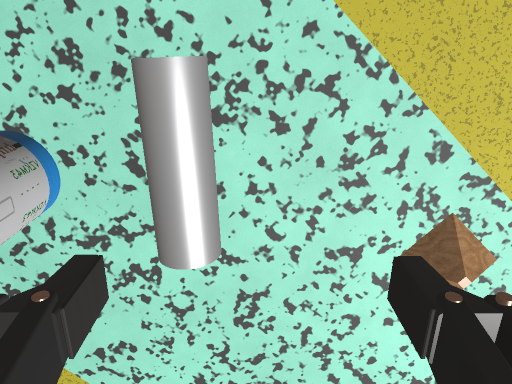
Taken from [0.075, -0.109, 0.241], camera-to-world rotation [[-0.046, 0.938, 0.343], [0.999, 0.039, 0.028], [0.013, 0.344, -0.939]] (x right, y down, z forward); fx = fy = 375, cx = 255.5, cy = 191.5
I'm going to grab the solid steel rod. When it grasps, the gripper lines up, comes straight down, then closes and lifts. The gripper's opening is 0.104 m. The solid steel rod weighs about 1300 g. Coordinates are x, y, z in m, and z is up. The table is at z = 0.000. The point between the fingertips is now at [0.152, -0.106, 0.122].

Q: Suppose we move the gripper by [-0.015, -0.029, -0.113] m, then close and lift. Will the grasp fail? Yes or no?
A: No
